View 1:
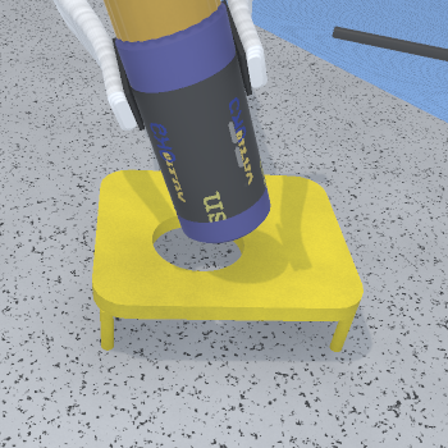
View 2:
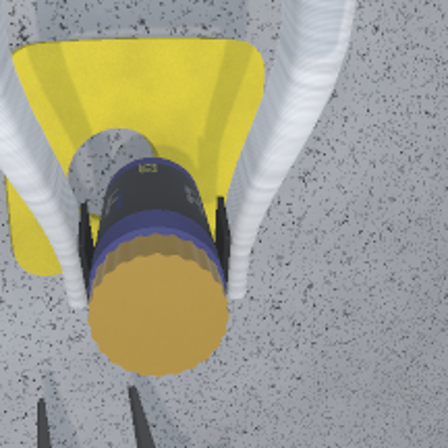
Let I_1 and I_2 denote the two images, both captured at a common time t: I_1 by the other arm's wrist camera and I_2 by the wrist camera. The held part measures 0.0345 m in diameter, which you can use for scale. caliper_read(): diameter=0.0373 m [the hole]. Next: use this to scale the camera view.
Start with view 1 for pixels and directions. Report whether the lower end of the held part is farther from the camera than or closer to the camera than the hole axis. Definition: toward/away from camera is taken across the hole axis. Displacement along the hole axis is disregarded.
closer
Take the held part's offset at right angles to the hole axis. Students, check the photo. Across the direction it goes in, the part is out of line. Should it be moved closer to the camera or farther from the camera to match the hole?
Farther
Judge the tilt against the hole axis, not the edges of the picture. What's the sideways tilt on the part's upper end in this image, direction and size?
Left, 20.5°
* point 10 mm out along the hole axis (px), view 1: [200, 220]
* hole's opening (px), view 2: [115, 175]
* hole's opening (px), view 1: [198, 240]
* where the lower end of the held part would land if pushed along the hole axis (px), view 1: [221, 250]
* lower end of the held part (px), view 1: [226, 217]
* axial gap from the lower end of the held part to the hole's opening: 16.0 mm
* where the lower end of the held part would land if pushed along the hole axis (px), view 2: [137, 187]
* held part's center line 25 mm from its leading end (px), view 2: [153, 225]
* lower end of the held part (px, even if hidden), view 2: [152, 201]
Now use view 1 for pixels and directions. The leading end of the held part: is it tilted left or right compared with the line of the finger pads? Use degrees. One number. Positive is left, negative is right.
0.0
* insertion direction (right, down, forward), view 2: [-0.41, -0.54, 0.74]
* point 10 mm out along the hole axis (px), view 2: [123, 183]
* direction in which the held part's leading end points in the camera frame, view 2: [-0.06, -0.54, 0.84]
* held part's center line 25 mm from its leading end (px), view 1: [209, 160]
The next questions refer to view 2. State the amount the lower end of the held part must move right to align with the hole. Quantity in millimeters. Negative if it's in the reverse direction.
-8.5
